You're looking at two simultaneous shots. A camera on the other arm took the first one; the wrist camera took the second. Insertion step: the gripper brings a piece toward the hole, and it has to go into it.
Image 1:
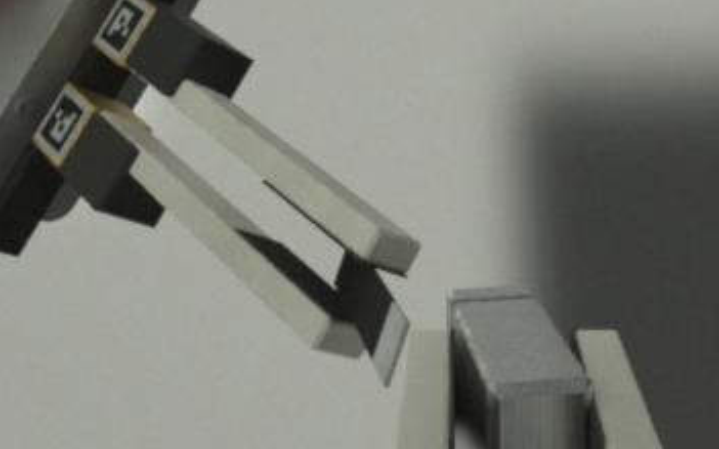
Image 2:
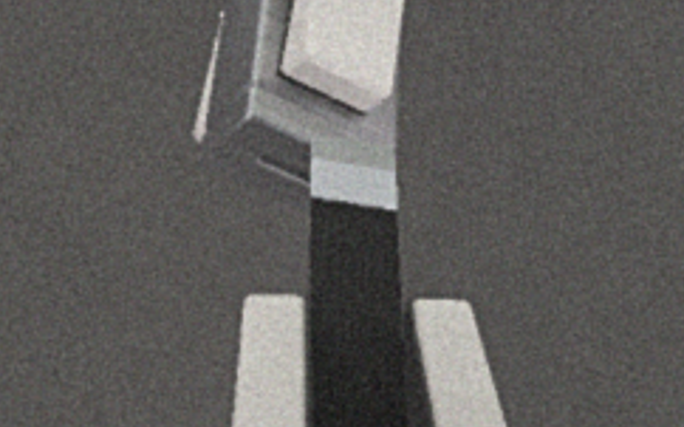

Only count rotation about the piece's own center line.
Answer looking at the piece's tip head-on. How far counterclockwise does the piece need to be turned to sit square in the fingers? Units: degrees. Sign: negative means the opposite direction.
-11
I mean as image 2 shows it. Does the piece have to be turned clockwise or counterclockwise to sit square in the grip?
counterclockwise
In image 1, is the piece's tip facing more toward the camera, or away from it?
toward
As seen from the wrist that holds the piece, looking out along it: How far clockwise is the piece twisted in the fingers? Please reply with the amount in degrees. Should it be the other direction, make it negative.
11
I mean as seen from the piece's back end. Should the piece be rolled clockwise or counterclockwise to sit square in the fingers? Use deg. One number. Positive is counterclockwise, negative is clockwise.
11
